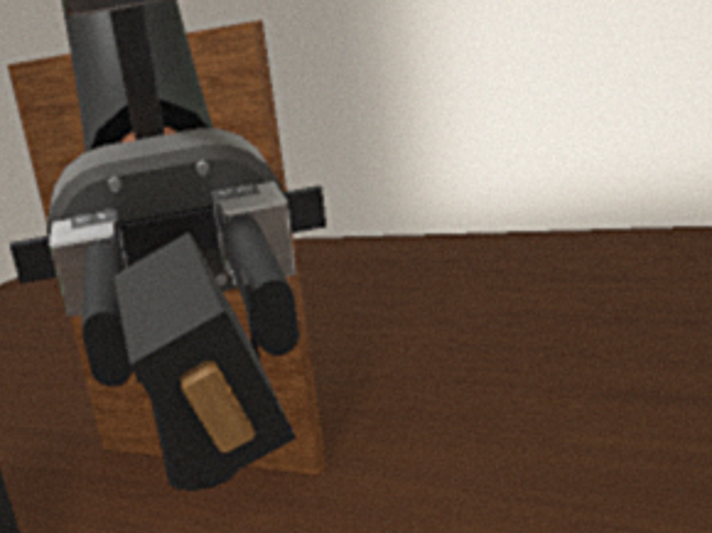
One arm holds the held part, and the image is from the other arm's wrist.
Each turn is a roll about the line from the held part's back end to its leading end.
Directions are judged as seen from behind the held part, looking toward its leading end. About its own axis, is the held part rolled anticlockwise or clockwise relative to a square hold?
Clockwise
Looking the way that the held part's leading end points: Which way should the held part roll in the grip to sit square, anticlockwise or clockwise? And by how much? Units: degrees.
19° anticlockwise
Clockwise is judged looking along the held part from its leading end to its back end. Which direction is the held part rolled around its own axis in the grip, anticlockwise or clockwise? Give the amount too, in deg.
19° anticlockwise
